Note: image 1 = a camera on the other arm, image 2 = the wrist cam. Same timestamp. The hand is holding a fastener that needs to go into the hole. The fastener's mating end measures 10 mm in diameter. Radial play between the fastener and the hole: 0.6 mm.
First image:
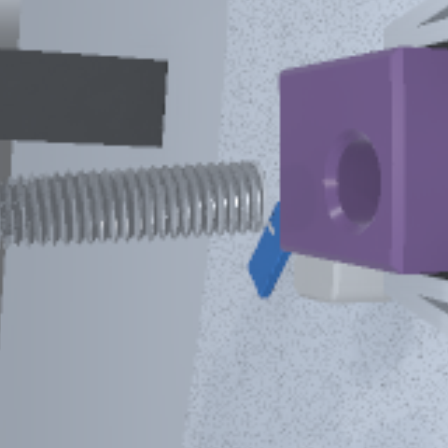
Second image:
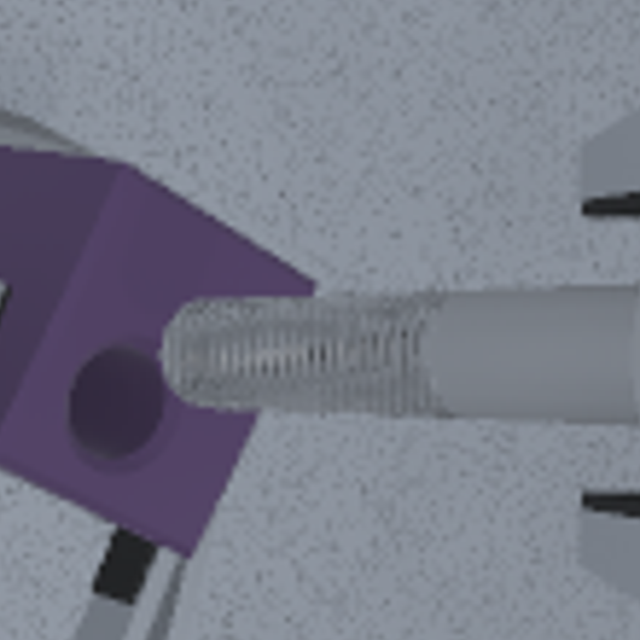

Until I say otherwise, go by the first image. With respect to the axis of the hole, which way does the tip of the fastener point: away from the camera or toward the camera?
Toward
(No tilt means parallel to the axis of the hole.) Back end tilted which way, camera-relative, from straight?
Away from the camera.
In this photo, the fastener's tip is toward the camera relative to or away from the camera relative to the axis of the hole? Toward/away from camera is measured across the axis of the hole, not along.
Away
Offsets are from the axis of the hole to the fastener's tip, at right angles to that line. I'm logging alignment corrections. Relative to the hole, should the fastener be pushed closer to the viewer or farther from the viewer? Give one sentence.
It should be pushed closer to the viewer.
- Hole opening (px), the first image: x=351, y=182
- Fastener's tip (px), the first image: x=257, y=196
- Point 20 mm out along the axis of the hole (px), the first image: x=218, y=183
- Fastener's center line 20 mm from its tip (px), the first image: x=113, y=205
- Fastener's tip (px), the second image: x=201, y=353
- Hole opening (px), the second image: x=124, y=405
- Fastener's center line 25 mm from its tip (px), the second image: x=380, y=354
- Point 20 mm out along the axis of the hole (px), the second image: x=243, y=447
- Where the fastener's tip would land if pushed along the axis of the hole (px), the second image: x=138, y=335
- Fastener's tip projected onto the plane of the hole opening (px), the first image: x=325, y=195
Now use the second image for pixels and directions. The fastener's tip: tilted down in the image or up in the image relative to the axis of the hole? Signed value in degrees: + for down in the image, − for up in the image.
9
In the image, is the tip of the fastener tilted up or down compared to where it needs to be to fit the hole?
down
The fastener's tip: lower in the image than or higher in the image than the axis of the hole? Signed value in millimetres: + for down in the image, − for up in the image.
-6.9
